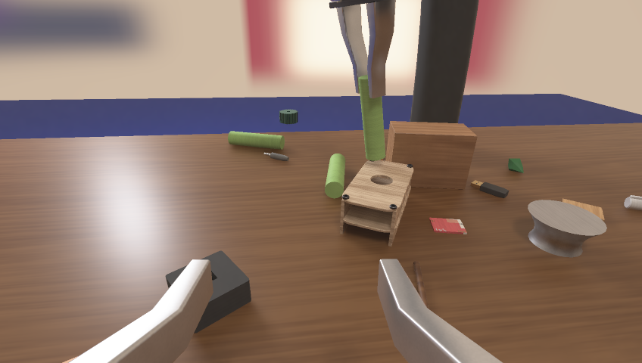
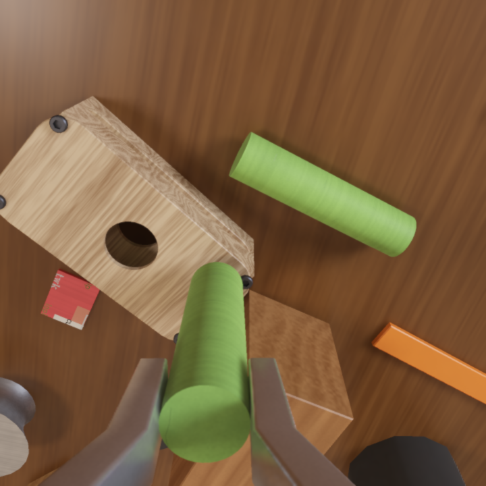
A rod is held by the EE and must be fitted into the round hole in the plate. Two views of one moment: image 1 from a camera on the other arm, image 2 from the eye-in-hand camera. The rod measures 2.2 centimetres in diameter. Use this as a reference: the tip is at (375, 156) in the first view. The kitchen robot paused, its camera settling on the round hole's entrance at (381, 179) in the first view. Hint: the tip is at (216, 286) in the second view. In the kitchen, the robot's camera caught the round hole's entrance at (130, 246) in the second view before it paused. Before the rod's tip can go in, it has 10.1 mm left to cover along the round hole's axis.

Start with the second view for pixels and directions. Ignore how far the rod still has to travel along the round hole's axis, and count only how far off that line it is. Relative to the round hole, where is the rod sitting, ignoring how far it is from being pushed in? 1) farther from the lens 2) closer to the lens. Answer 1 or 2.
1
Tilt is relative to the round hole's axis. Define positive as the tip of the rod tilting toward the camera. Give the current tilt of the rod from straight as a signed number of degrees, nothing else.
-10
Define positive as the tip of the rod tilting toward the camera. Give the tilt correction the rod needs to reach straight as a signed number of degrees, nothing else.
10
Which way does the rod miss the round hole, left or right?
right
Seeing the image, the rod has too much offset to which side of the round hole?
The right
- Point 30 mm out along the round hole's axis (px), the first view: (384, 152)
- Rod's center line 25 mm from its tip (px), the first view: (374, 135)
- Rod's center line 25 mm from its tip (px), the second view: (214, 311)
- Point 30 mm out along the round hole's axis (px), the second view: (112, 282)
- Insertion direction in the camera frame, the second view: [0.01, -0.45, 0.89]
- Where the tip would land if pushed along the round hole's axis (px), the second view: (218, 274)
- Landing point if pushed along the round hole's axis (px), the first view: (374, 164)
